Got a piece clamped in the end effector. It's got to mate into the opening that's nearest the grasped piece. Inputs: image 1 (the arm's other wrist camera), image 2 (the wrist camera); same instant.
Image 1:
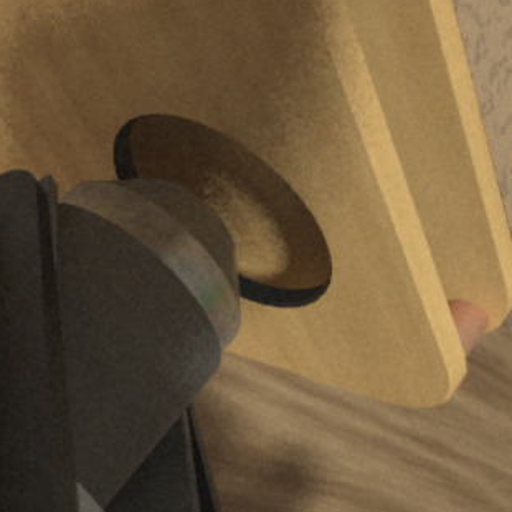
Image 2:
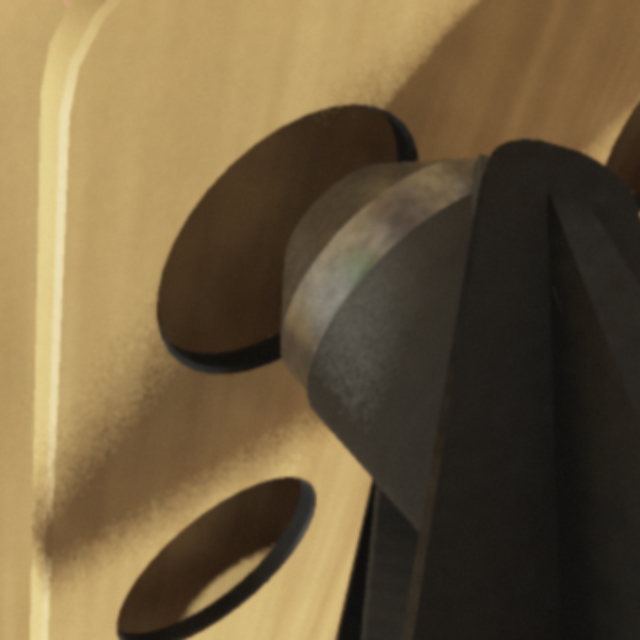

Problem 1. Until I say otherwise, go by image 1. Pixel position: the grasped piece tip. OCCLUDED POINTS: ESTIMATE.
[185, 227]
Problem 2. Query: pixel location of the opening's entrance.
[215, 218]
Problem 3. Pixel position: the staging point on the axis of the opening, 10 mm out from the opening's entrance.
[161, 283]
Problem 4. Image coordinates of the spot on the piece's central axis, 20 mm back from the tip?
[74, 349]
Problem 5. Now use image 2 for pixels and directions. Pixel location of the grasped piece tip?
[348, 229]
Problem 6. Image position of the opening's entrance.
[297, 249]
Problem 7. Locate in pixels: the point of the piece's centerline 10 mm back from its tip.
[419, 300]
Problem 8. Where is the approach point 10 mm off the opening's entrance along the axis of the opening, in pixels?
[370, 318]
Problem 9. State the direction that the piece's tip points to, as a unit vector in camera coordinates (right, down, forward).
[-0.66, -0.68, 0.30]
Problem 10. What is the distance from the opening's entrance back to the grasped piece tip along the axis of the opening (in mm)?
0.9 mm
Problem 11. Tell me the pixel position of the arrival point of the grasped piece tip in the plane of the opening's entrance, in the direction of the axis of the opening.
[342, 223]
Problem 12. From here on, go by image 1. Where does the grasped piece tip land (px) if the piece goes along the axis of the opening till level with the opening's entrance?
[190, 222]
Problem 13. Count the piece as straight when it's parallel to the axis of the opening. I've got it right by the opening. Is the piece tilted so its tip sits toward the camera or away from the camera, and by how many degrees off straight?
Tip away from the camera, 1.8°
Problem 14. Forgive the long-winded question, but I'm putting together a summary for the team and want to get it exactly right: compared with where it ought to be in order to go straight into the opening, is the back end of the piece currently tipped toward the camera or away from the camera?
Toward
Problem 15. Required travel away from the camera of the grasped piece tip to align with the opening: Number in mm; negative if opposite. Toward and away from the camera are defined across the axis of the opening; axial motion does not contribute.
-4.7
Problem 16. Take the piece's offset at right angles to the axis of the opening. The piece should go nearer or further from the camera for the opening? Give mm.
Nearer, 4.7 mm.
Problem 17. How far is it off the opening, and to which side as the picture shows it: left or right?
2.0 mm to the left
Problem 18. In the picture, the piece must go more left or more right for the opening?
More right
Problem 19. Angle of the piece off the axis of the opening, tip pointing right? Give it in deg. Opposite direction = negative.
2.3
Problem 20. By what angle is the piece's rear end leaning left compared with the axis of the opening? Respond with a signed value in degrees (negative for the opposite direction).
2.3
